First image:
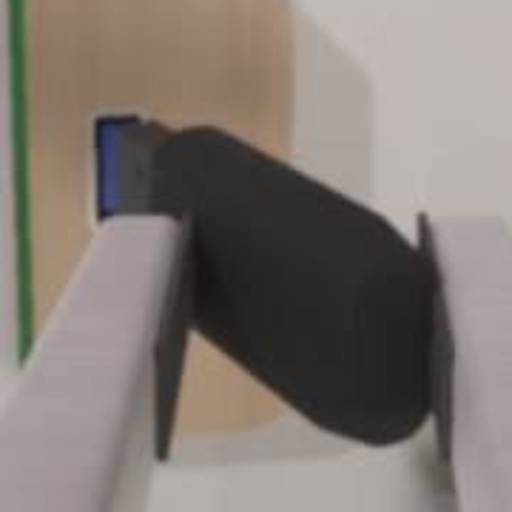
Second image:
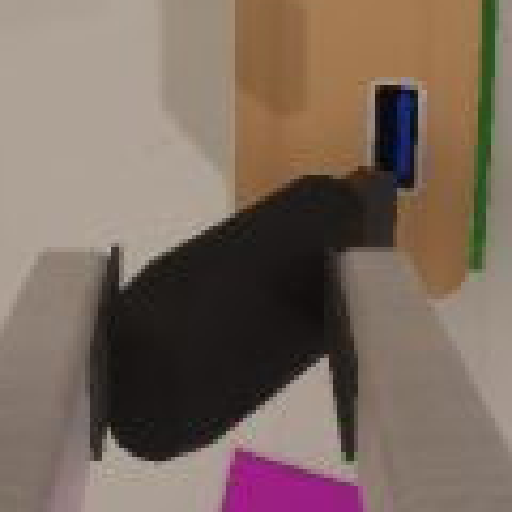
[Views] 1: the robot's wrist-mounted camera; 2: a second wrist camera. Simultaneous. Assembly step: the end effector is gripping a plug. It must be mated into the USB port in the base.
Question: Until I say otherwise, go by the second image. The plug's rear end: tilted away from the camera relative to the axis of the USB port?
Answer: Yes

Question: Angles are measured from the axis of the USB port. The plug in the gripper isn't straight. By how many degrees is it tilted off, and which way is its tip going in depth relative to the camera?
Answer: 5°, tip toward the camera

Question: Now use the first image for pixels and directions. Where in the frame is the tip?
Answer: [135, 180]

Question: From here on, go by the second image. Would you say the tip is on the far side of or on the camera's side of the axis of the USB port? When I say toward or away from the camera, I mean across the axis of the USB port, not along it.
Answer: Far side

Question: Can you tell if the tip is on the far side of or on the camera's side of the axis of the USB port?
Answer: Far side

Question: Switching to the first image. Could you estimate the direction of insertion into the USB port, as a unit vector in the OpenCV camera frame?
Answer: [-0.21, -0.18, 0.96]

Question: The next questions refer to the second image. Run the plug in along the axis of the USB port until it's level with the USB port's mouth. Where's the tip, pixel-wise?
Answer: [390, 174]

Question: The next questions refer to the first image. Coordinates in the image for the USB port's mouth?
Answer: [118, 170]

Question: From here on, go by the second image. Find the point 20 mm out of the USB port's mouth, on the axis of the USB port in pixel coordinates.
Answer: [381, 190]

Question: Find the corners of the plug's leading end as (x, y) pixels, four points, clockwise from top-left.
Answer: [360, 165], [398, 171], [394, 276], [357, 269]

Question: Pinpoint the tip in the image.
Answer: [377, 221]

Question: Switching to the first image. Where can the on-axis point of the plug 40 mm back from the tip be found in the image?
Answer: [357, 326]

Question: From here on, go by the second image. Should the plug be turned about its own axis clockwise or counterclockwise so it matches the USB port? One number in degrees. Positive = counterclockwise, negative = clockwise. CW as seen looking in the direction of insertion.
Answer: 0

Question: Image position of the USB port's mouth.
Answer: [395, 137]

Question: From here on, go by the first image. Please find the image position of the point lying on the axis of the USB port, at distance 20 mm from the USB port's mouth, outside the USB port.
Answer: [133, 236]

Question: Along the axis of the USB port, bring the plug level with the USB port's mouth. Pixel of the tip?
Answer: [122, 129]

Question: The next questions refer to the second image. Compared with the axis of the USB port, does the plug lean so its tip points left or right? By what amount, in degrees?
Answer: Right, 20°

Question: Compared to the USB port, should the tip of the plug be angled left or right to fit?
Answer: Left.
